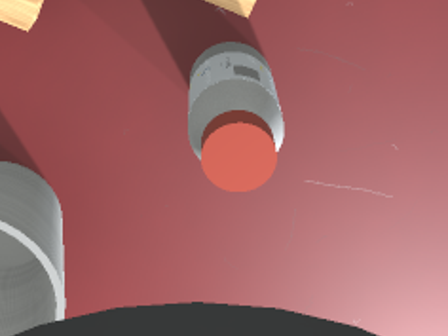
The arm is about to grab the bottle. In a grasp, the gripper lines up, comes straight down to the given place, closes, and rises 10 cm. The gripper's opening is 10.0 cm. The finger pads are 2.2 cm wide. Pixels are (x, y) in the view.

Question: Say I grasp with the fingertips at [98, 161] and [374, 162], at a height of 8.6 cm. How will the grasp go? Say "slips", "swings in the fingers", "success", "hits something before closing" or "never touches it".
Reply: never touches it
